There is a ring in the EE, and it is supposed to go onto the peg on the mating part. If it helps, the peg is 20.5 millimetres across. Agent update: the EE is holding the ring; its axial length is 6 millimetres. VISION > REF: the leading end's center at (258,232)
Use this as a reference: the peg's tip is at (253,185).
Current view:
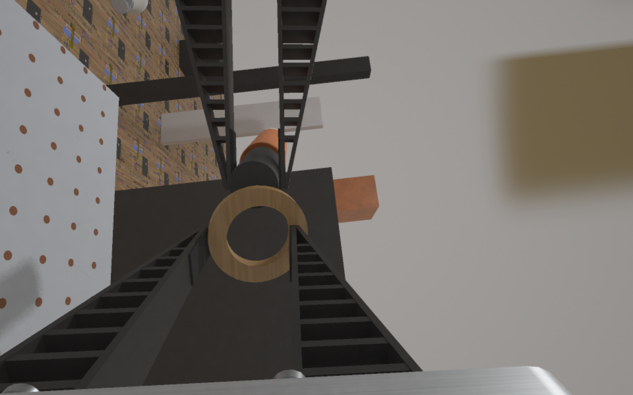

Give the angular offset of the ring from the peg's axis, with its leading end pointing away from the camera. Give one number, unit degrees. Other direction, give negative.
4
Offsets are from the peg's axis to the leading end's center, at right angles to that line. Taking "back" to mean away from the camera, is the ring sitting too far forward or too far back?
too far back
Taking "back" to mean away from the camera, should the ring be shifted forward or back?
forward
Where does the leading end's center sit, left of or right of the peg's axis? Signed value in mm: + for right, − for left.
7.7
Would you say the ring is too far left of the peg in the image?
No
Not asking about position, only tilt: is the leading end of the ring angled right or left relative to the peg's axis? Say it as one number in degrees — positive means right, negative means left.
-11
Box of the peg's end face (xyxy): [228, 161, 278, 208]
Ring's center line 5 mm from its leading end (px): (259,236)
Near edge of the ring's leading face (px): (272,186)
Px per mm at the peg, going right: 2.4
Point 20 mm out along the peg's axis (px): (248,197)
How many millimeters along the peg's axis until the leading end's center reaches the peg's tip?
Can't tell exactly when looking along the axis: roughly 0 to 17 mm. A side view would settle it.
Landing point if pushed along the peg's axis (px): (258,228)
